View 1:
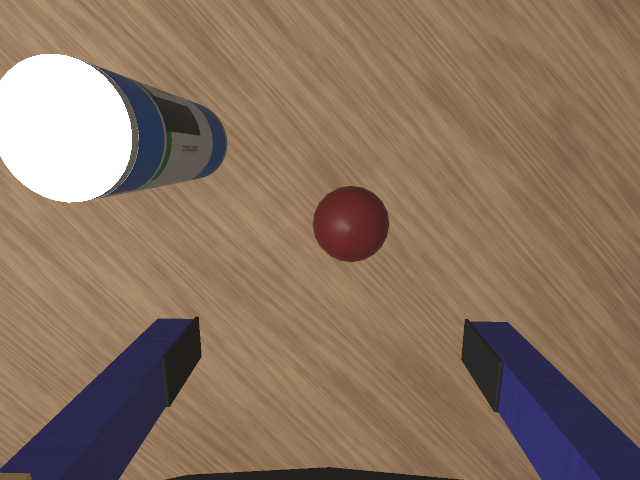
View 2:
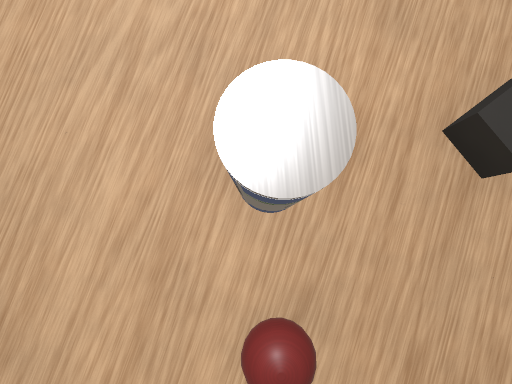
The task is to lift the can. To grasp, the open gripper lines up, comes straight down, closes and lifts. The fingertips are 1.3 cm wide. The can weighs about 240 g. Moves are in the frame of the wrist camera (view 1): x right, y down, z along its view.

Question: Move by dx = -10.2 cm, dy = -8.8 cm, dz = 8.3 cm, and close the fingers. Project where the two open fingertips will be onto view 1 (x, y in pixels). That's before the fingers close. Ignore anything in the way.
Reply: [50, 123] and [198, 122]

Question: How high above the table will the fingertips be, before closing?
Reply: 7.9 cm

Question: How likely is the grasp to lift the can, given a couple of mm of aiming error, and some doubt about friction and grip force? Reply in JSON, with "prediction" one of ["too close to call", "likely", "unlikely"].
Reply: {"prediction": "likely"}
